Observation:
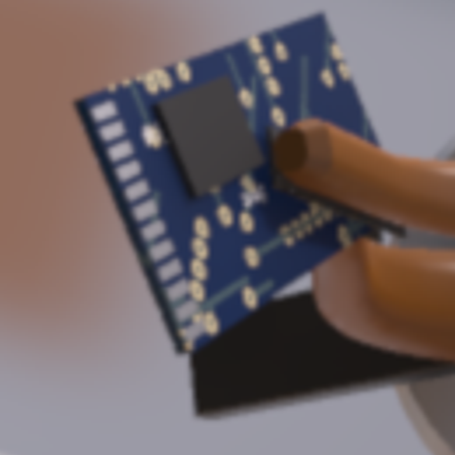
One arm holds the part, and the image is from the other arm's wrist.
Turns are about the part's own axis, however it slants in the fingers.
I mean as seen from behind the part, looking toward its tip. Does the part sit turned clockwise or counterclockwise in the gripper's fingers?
clockwise
